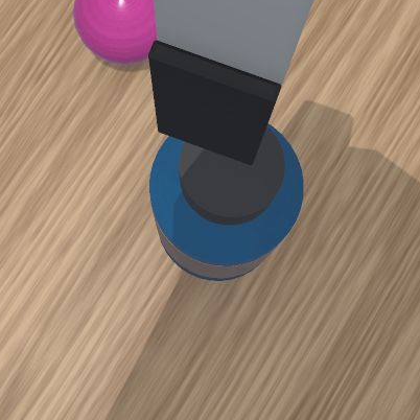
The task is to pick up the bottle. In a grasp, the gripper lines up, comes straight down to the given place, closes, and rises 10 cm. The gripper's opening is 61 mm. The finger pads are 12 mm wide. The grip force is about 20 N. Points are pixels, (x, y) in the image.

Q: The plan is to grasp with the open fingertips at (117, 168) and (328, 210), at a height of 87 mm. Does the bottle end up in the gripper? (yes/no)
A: yes
